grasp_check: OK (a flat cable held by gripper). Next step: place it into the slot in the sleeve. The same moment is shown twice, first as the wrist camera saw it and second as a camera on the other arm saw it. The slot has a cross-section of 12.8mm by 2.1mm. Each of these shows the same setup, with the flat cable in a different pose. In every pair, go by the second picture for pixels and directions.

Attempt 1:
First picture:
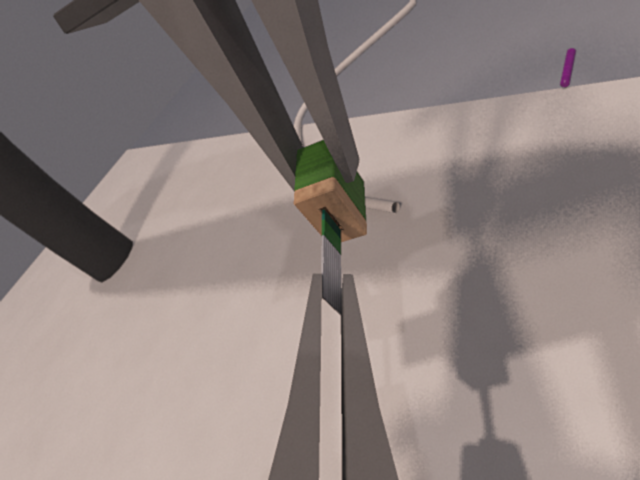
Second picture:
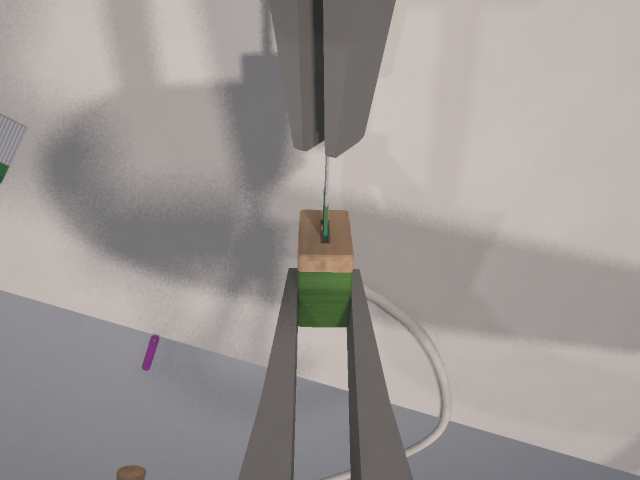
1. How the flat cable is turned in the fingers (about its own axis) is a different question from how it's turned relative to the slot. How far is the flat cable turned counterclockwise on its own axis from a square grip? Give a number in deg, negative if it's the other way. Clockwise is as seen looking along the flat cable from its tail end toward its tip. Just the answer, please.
29
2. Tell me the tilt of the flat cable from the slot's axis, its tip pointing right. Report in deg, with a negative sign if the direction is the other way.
0
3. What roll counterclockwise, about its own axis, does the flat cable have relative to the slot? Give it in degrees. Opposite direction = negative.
0
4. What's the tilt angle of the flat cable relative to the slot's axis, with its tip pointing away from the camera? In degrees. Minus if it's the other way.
0

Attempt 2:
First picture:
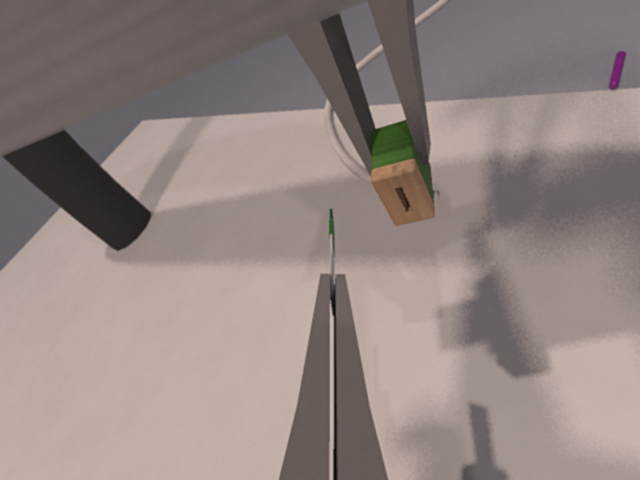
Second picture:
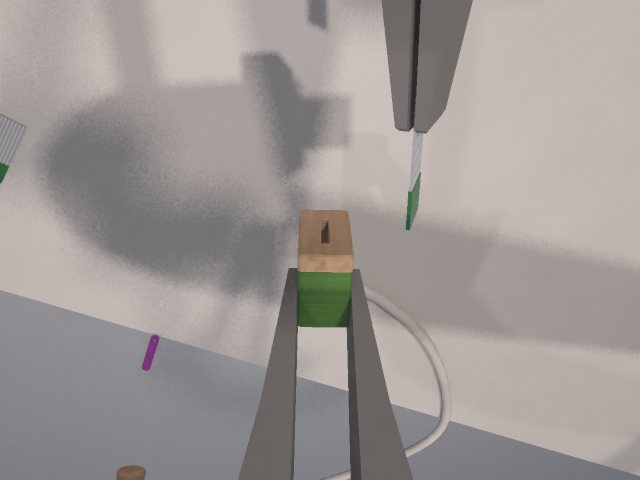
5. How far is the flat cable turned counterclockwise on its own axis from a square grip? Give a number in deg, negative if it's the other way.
6
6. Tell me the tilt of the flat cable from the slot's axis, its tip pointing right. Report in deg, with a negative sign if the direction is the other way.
3
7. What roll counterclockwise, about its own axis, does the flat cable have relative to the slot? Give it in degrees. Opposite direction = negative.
-20
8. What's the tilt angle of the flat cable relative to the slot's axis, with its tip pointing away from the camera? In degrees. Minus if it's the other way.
0

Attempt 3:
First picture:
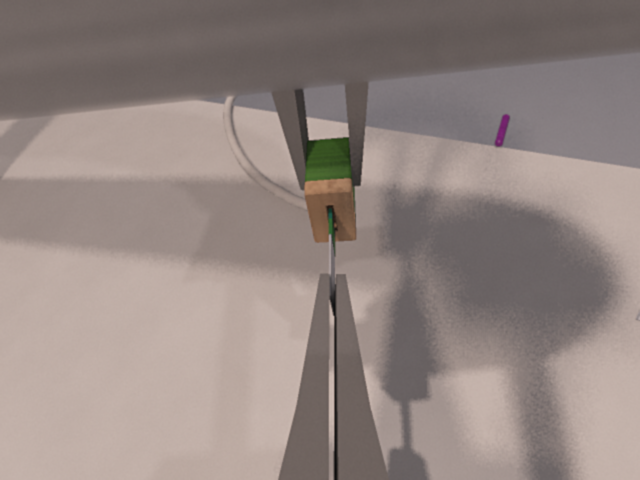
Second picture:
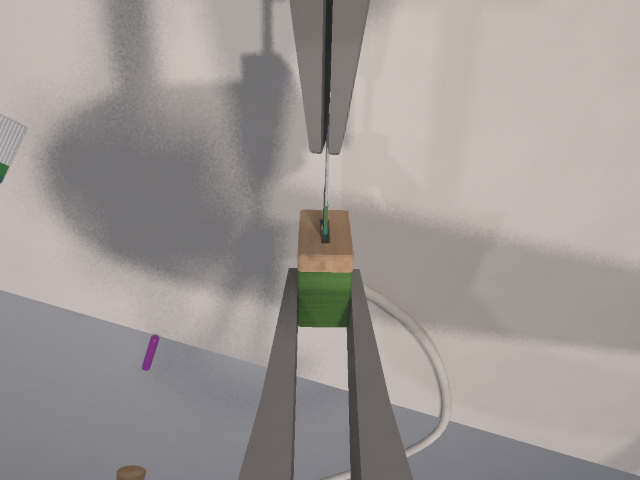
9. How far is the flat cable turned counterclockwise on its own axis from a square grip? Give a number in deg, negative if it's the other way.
8
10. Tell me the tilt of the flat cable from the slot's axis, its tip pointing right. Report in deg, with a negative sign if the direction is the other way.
0
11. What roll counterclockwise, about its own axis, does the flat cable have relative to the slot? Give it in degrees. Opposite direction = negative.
0
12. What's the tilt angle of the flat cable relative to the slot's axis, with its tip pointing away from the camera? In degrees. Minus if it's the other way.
0

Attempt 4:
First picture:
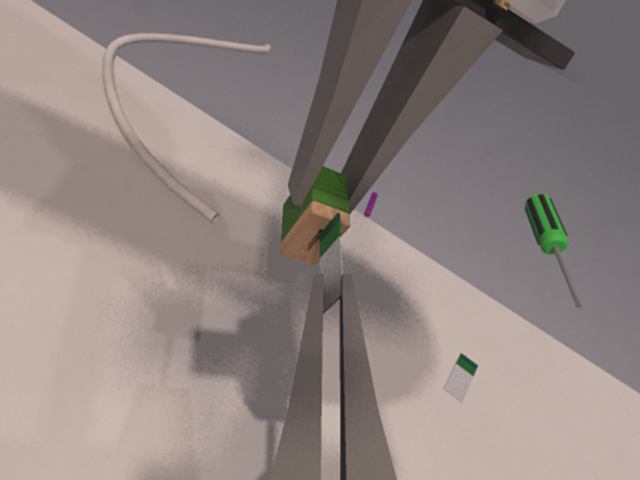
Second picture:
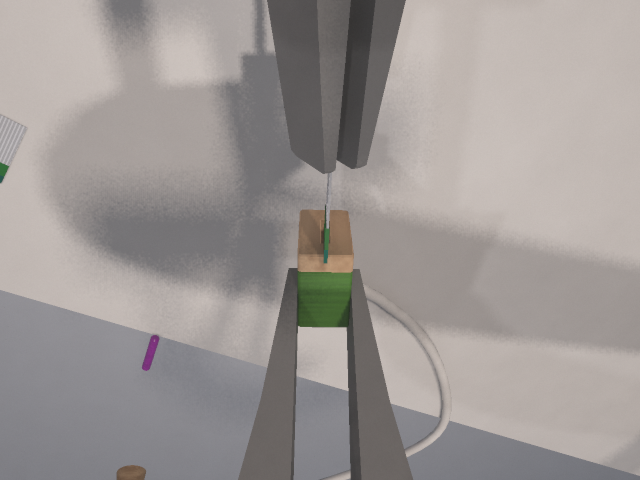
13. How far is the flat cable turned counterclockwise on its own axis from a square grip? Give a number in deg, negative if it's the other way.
-28
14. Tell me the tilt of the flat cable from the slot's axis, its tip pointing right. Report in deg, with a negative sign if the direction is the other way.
-1
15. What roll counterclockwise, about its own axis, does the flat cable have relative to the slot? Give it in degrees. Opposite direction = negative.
-1
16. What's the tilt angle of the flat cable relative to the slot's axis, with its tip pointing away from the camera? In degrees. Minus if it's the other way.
2
